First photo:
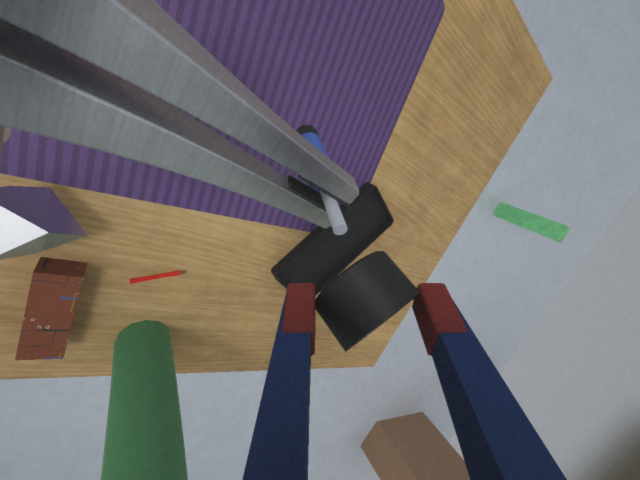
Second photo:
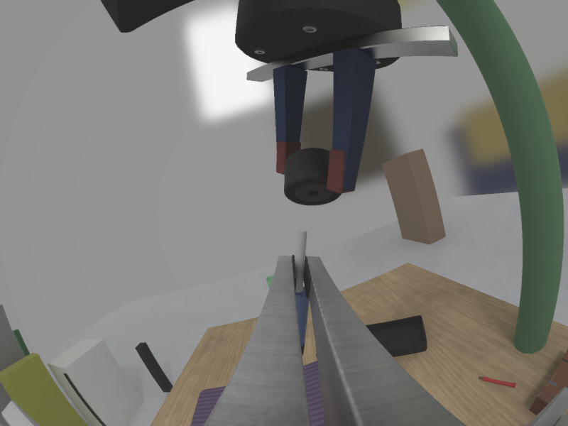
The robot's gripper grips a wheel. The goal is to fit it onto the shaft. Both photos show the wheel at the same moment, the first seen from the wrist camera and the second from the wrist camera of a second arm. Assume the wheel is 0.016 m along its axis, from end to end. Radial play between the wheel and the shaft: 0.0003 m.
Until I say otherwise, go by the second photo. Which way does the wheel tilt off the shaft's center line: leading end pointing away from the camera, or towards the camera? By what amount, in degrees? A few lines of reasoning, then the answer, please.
If it were straight, the wheel would be seen about 87° from end-on
It's seen about 118° from end-on
Its tail end leans 118 - 87 = 31° away from the camera, so its leading end points towards the camera
Answer: Towards, 31 degrees

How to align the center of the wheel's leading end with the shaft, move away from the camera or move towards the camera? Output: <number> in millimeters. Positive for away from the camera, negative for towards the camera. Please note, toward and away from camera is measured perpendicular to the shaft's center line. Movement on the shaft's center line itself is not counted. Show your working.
The second photo: leading end at (313, 193), shaft at (301, 230)
The first photo: leading end at (348, 278), shaft at (340, 229)
Let g be the gap along the axis, d the offset away from the second photo's camera, and s the offset to the right in the second photo
s ≈ 4.4 mm
In the second photo it looks 17.3 mm out along the axis: 0.98 g + 0.22 d = 17.3
In the first photo it looks 14.9 mm out along the axis: 0.69 g + 0.64 d + 0.35 s = 14.9
Solving: g = 17.1 mm, d = 2.4 mm
Answer: -2.4

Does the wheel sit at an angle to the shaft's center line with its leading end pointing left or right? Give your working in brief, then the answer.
Leading end at (313, 193)
10 mm back along its center line: (312, 175)
If it were straight, that would be at (314, 172)
The difference has a component of 1.6 px left
At about 2.12 px/mm, that's 1.6 / 2.12 = 0.8 mm
Its tail end leans asin(0.8 / 10) = 5° that way, so its leading end points right
Answer: Right
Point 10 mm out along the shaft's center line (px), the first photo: (348, 250)
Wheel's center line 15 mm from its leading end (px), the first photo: (380, 319)
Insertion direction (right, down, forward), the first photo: [-0.19, -0.67, 0.72]
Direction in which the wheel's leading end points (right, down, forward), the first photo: [-0.58, -0.74, 0.35]
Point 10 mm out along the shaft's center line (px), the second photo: (303, 209)
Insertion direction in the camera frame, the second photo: [-0.04, 0.99, 0.14]
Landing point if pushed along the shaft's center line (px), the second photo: (311, 230)
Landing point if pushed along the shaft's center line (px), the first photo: (335, 240)

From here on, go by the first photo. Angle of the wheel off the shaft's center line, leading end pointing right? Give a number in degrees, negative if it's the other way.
-19

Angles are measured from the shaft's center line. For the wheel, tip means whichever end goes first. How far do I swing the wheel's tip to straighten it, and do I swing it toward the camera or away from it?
26°, away from the camera
